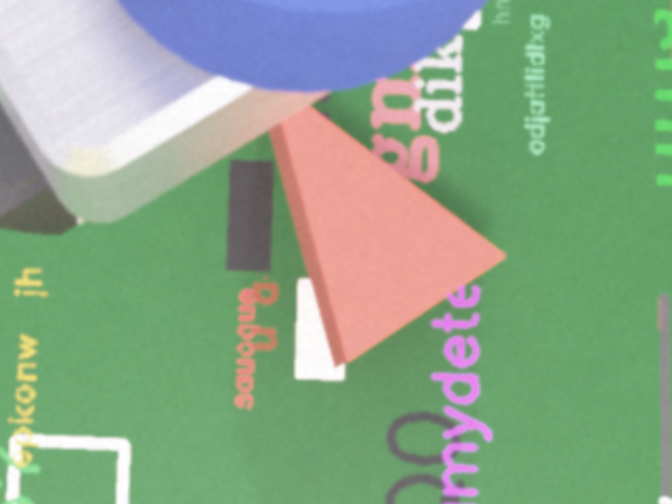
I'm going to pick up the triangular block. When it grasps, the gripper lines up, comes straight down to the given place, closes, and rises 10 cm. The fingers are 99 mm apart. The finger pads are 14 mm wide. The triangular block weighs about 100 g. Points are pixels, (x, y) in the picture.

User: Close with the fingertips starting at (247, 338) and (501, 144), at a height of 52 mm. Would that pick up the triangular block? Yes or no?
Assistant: No
